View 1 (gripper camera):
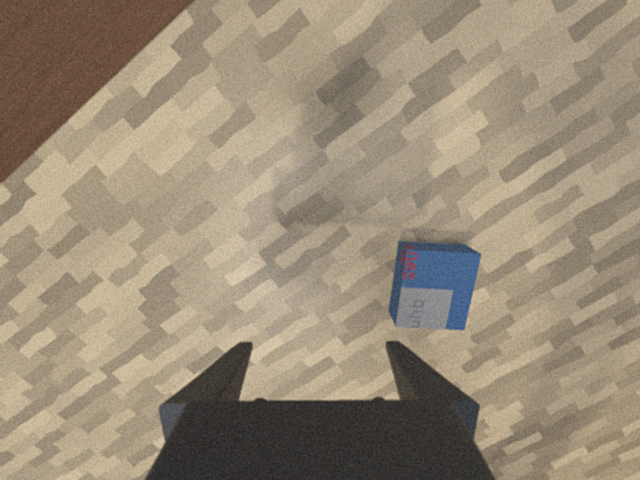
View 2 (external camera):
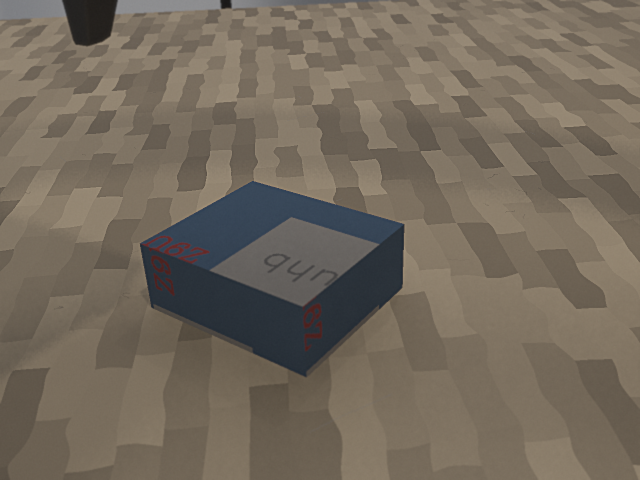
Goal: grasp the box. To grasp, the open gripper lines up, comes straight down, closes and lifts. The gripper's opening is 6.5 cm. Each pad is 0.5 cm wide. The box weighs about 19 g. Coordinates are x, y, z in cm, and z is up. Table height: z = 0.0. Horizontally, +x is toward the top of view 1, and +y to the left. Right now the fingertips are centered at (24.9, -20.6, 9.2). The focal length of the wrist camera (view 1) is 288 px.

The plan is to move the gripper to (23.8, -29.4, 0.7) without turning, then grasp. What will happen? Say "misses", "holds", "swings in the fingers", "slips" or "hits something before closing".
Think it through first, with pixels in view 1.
Open fingertips: (390, 289) and (473, 288)
Their height above the table: 0.7 cm
Way in: clear.
The fingers overlap it by 1.6 cm from their tips.
Width at the pads: 5.2 cm
Once gripped, the pads press on it head-on.
Weight: about 19 g
Center of mass: (430, 285), 0.5 cm horizontally from the middle of where it's gripped
The pads can hold that.
Answer: holds

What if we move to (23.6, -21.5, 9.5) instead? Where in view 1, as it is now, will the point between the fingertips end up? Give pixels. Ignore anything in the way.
(339, 371)

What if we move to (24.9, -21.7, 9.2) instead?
(343, 344)
